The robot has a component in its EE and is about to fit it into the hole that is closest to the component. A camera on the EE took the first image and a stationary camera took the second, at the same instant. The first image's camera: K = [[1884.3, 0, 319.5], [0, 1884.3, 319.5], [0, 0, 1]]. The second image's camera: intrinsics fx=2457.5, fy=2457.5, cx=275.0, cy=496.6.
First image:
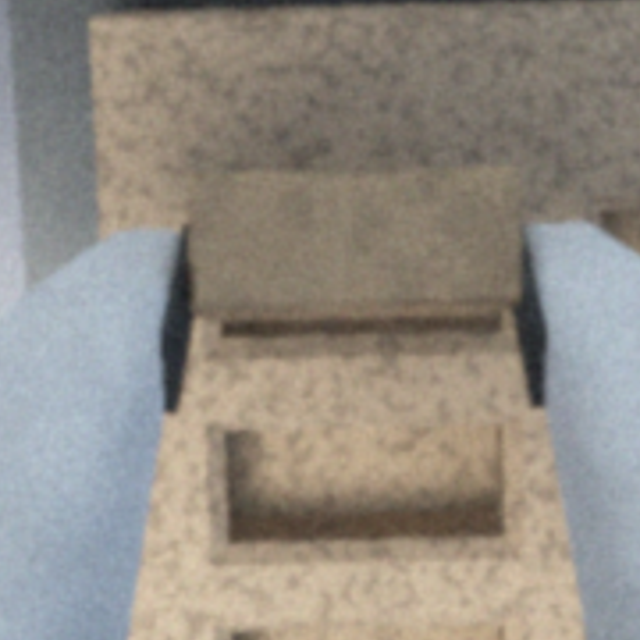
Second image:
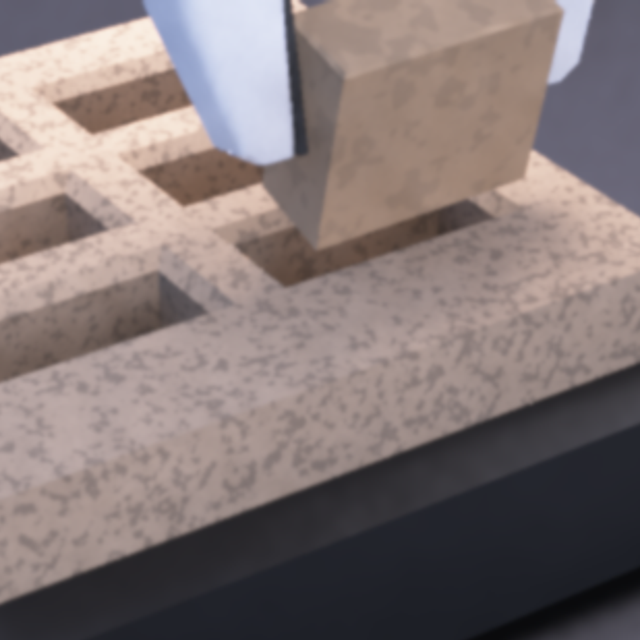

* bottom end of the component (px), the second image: (394, 185)
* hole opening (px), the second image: (367, 218)
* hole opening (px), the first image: (361, 279)
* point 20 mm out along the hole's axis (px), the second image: (368, 27)
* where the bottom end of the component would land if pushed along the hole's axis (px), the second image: (393, 226)
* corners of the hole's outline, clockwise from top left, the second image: (232, 231), (439, 165), (501, 206), (289, 276)
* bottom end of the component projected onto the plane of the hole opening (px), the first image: (345, 249)
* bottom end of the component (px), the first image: (346, 259)
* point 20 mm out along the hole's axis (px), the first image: (367, 332)
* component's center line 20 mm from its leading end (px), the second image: (425, 17)
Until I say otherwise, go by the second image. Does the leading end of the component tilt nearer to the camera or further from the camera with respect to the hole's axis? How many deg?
further, 13.2°
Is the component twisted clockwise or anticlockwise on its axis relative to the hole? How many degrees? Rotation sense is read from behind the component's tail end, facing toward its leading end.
clockwise, 0.2°
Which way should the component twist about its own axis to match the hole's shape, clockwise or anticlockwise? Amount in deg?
anticlockwise, 0.2°
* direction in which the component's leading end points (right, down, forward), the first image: [-0.02, 0.04, 1.00]
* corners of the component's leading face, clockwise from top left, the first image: (200, 203), (489, 197), (492, 315), (203, 321)
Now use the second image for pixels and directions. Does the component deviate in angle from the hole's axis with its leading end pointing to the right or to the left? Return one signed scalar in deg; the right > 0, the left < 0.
-7.3
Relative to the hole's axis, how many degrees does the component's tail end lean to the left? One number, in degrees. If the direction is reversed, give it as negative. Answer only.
-7.3
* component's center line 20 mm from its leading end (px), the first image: (355, 238)
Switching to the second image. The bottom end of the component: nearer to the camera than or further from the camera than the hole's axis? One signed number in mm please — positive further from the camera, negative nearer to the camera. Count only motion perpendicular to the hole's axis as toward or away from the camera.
-1
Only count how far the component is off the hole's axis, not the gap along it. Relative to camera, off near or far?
Near
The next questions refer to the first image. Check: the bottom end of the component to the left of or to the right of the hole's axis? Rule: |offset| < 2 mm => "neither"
neither
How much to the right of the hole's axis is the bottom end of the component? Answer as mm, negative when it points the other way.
-1
